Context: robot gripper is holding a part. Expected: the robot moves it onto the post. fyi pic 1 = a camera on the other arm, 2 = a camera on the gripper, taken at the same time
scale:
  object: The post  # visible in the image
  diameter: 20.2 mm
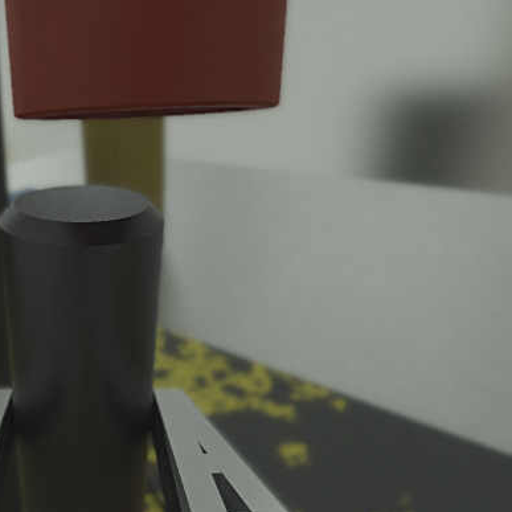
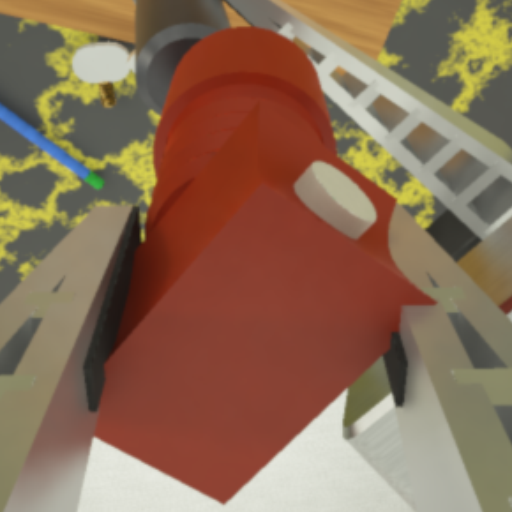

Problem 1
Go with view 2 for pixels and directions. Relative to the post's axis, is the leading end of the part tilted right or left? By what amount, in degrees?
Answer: Right, 7 deg
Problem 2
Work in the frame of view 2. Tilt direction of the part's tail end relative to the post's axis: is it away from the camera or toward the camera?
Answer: Toward
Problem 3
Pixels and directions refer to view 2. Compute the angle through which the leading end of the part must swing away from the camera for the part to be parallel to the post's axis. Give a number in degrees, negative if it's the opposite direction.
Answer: -6
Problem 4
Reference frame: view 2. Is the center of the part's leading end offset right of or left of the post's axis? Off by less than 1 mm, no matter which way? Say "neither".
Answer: Right
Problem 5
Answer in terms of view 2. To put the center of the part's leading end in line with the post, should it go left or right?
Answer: Left
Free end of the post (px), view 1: (81, 201)
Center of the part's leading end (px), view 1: (143, 114)
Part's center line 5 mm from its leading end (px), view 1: (143, 59)
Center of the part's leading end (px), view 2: (246, 99)
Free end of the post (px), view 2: (190, 79)
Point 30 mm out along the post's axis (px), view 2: (204, 163)
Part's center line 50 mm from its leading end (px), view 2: (242, 270)
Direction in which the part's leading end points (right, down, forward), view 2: [-0.02, -0.39, 0.92]
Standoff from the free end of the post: 11 mm
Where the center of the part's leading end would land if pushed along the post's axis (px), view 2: (238, 74)
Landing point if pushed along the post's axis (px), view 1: (138, 216)
